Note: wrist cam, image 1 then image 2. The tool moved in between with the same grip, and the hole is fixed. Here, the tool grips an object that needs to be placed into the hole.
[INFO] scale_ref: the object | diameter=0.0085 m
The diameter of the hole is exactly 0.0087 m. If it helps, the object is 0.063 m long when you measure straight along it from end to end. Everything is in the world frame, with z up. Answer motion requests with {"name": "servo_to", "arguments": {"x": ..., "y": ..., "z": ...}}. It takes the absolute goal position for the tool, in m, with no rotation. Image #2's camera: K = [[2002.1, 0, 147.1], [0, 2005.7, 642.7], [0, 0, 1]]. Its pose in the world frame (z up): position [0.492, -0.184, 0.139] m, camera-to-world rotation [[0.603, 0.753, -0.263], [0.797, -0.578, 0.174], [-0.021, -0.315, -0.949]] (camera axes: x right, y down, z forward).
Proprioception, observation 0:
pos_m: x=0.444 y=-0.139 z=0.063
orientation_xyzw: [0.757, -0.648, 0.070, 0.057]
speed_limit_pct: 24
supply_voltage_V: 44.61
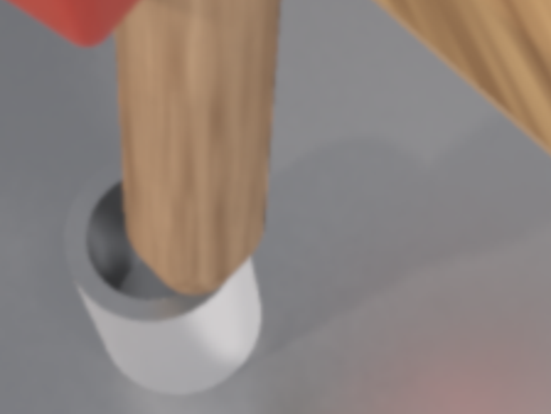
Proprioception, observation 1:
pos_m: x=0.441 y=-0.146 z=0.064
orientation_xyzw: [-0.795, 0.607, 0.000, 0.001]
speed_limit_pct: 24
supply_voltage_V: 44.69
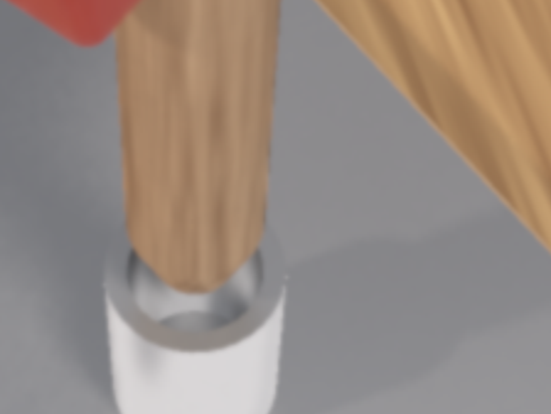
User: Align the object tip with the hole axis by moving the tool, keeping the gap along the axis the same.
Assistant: {"name": "servo_to", "arguments": {"x": 0.441, "y": -0.146, "z": 0.064}}
